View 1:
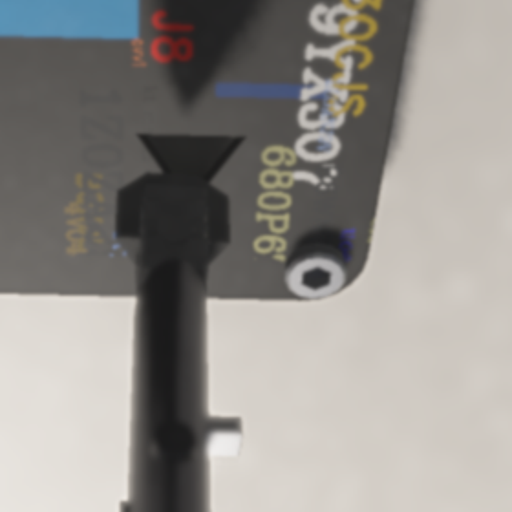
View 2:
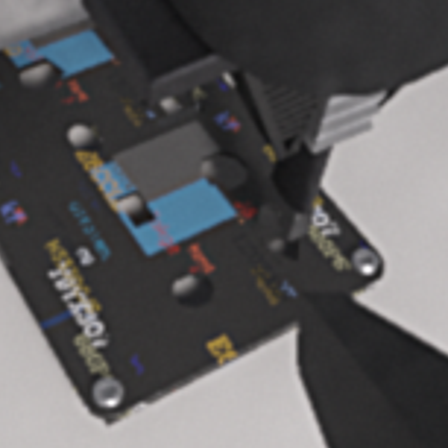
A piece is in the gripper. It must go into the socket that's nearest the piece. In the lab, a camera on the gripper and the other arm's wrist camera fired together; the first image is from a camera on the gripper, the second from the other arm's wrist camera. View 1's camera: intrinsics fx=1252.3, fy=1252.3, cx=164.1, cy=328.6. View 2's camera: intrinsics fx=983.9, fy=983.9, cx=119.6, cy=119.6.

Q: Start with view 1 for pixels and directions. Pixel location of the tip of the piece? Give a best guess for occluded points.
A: (171, 184)
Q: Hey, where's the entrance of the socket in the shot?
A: (190, 160)
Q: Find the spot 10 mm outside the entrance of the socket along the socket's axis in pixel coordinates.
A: (190, 228)
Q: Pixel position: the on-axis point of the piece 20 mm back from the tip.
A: (169, 346)
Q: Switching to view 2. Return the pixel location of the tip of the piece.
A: (279, 232)
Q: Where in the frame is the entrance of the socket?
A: (285, 245)
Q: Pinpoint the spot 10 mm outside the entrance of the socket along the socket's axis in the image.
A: (290, 220)
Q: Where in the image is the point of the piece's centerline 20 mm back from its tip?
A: (294, 182)
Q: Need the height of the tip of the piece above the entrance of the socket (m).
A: 0.005
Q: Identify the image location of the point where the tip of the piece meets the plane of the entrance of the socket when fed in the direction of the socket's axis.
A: (276, 245)
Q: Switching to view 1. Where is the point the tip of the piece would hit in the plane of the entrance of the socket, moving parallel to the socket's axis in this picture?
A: (171, 151)
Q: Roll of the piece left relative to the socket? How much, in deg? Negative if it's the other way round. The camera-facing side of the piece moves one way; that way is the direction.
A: -2
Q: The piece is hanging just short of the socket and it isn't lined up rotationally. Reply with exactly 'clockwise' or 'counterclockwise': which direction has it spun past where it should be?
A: clockwise
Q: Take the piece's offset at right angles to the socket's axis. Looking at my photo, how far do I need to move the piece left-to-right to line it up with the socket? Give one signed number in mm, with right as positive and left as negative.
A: +2 mm
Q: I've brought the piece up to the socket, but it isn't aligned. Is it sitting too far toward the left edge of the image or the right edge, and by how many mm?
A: The left edge, 2 mm
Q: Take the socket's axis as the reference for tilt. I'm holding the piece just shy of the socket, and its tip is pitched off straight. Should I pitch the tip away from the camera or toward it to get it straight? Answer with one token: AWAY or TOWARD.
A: AWAY
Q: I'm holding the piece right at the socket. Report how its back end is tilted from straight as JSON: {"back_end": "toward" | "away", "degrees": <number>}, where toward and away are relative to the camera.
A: {"back_end": "away", "degrees": 3}
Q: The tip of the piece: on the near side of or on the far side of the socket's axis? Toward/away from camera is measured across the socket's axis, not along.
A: Near side
